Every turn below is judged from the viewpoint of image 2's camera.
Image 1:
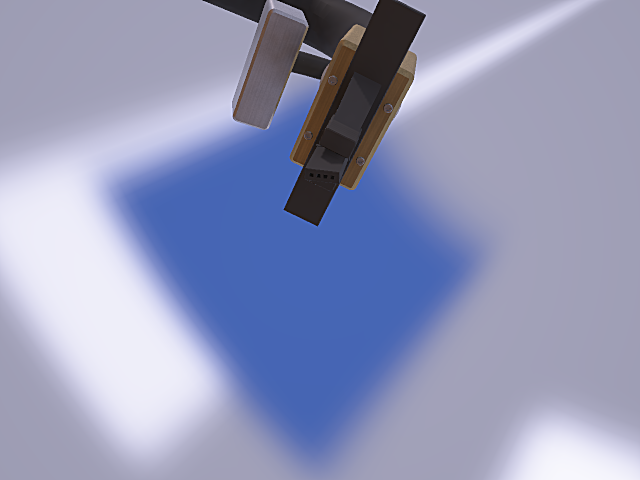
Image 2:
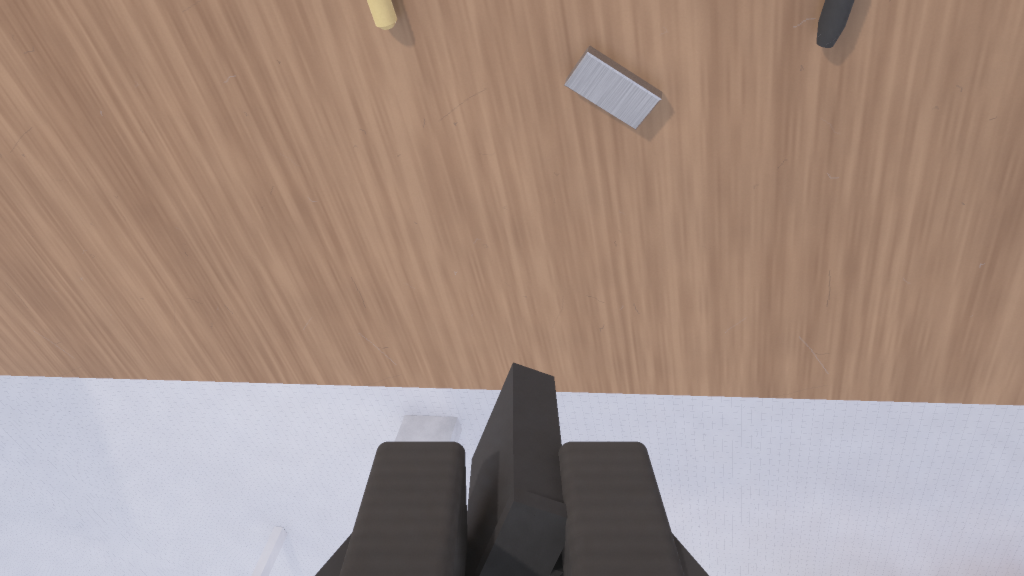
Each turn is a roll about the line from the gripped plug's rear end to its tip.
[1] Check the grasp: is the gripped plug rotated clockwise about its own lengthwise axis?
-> Yes

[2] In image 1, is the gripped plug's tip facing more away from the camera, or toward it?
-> Toward

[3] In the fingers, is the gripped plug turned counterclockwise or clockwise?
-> Clockwise
